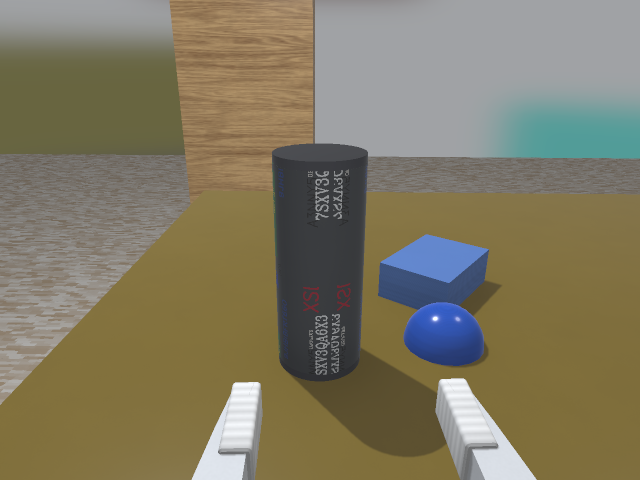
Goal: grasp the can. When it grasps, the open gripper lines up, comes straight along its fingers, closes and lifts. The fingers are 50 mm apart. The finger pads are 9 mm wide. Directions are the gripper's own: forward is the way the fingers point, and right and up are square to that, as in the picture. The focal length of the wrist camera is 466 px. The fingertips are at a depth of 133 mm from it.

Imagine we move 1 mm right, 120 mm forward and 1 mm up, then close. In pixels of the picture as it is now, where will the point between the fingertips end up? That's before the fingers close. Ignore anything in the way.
(331, 240)

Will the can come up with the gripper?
No
